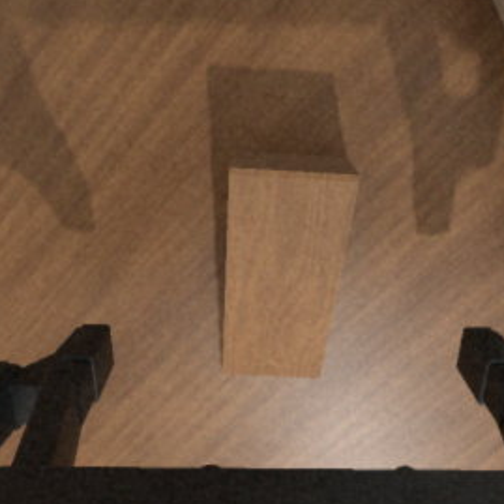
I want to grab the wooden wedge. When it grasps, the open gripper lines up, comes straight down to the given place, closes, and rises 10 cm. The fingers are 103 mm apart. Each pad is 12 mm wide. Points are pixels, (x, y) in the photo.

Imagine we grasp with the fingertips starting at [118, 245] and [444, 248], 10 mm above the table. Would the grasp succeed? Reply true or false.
true
